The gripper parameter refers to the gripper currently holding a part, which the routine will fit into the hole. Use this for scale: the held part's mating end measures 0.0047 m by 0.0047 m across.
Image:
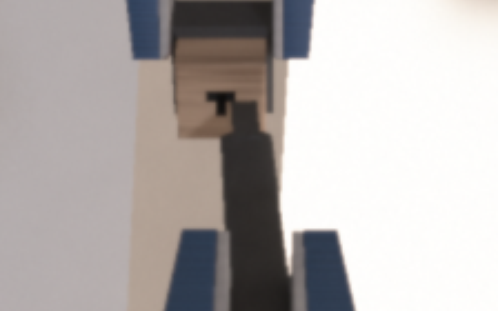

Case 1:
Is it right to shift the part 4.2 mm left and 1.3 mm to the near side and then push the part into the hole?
Not yet. Tilt the part's tail end 3° left, pivoting on its tip. Then make that move, and slide it straight in.
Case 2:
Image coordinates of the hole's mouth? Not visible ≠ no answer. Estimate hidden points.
(220, 103)
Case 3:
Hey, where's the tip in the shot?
(243, 111)
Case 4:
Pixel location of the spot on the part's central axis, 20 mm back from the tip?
(249, 177)
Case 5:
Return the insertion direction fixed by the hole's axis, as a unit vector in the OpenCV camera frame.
[0.00, -0.55, 0.84]
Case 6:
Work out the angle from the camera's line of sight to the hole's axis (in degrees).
33°
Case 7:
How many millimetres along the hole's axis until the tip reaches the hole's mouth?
0.3 mm
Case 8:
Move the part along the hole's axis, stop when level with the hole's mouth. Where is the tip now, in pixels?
(243, 110)
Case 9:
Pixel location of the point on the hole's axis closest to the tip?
(220, 104)
